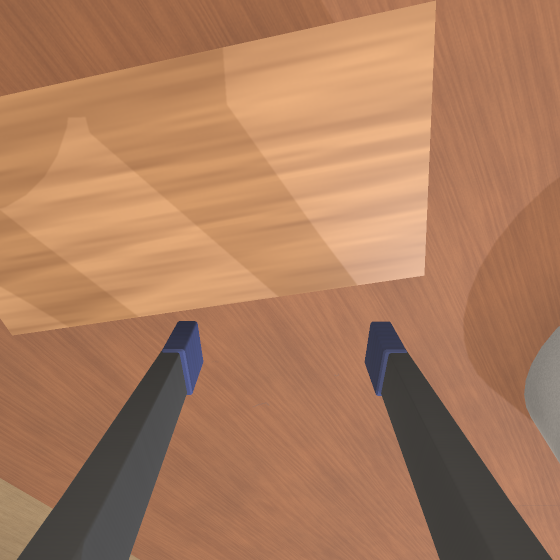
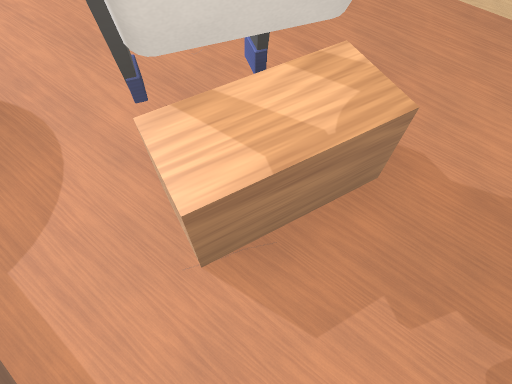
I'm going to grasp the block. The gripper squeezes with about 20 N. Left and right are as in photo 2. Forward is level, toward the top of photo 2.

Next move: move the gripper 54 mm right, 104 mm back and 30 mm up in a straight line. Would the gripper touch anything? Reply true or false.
true
